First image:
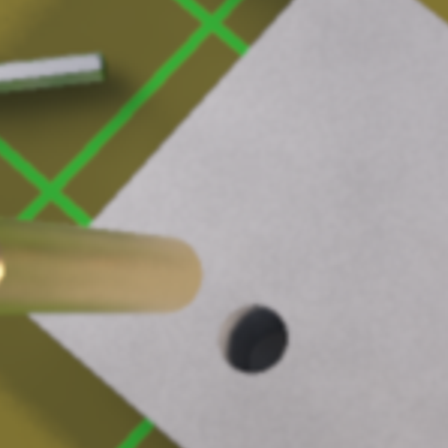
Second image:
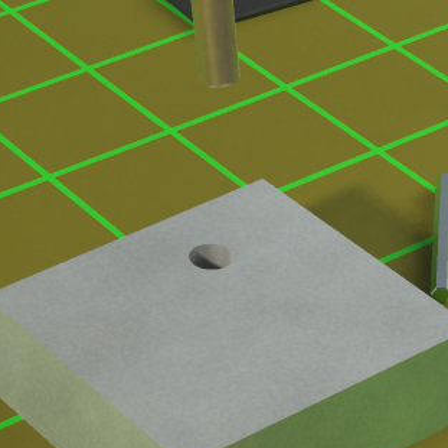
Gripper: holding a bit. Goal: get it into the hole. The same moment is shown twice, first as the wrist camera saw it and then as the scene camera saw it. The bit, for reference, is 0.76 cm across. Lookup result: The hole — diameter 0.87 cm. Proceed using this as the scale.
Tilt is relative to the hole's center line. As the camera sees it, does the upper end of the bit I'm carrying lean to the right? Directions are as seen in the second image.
No

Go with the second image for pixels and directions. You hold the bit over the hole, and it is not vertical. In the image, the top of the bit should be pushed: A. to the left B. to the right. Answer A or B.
B

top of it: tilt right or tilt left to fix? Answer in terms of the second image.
right

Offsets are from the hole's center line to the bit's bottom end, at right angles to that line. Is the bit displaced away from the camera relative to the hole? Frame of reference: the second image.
Yes

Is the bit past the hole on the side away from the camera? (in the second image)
Yes

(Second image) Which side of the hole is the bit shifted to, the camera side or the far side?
The far side, 1 mm.

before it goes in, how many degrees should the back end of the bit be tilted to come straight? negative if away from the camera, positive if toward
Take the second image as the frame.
+13°

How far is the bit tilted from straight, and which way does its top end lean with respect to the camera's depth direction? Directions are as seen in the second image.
13 degrees, top end away from the camera
